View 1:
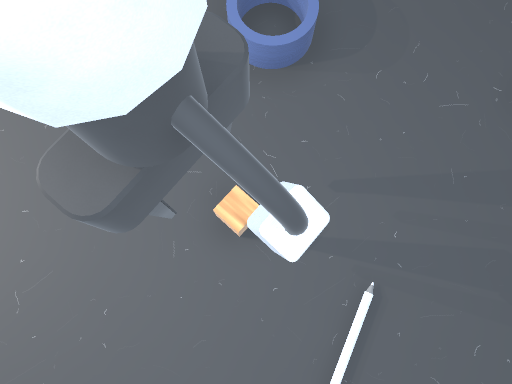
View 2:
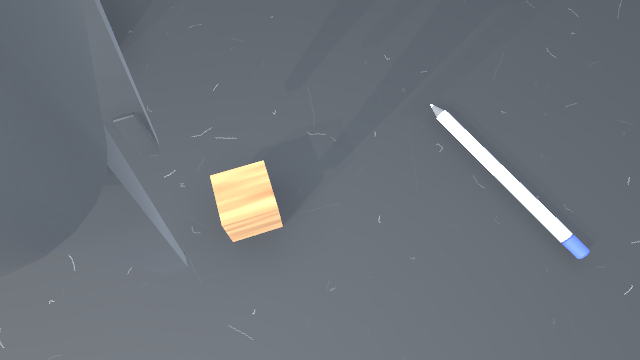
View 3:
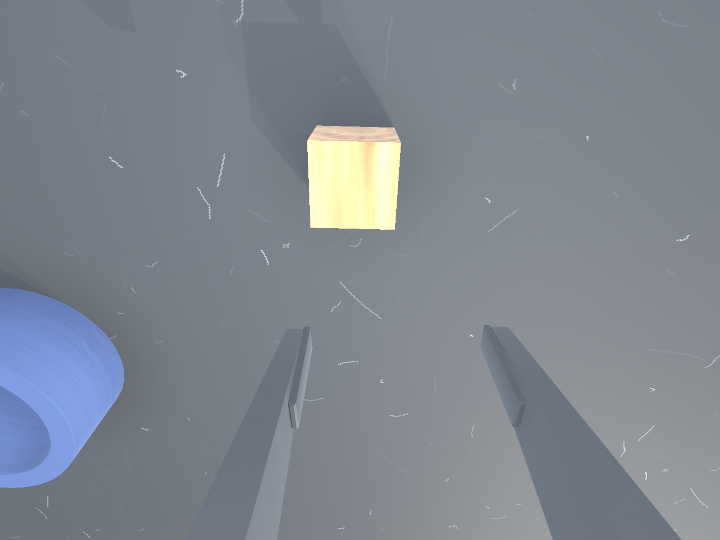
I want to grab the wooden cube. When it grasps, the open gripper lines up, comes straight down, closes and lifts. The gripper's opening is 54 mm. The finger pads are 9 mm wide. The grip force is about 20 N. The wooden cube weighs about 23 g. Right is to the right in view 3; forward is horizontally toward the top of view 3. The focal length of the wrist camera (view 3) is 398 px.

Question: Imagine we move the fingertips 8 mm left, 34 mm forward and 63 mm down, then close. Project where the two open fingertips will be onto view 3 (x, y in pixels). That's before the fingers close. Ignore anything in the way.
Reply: [304, 177] and [434, 176]

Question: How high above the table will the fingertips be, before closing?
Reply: 18 mm

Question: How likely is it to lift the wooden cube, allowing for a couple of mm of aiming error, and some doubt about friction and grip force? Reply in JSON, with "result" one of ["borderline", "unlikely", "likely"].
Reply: {"result": "likely"}
